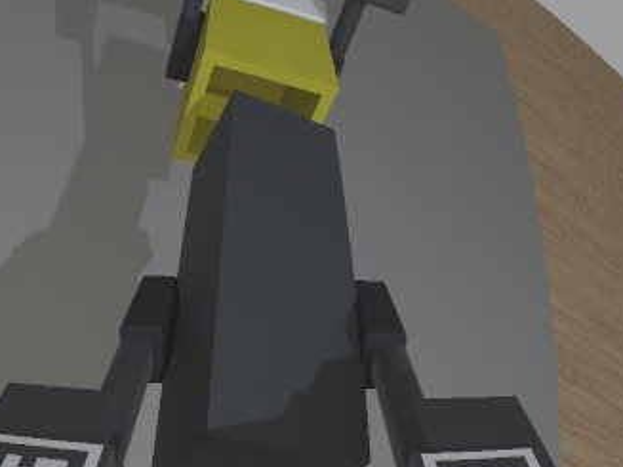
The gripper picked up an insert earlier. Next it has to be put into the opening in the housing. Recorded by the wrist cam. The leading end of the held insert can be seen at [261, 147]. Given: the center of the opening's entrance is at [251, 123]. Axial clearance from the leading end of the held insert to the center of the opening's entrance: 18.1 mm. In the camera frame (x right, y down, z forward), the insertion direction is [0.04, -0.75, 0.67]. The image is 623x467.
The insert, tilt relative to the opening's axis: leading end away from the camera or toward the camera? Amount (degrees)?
away, 0.4°
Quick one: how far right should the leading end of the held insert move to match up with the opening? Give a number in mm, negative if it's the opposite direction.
-2.7
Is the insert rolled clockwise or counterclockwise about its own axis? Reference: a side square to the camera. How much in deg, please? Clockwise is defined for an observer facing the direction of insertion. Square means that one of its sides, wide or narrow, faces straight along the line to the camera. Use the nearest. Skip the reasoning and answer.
clockwise, 24.9°
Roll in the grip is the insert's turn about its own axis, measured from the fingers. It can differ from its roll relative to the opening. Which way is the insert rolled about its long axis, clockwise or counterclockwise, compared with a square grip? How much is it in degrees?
clockwise, 24.7°
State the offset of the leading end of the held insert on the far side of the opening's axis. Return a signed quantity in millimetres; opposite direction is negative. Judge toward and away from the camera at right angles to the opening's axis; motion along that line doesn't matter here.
-4.7
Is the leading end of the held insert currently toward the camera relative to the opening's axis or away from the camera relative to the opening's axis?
toward
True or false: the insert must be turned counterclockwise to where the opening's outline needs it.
True
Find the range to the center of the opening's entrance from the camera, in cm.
17.9 cm
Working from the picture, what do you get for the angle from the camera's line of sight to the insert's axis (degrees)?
37.1°
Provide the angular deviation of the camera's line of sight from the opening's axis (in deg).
35.1°
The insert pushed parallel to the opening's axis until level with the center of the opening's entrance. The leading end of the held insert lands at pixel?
[260, 110]
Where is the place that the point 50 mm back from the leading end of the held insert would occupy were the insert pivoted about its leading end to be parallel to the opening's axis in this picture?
[264, 292]
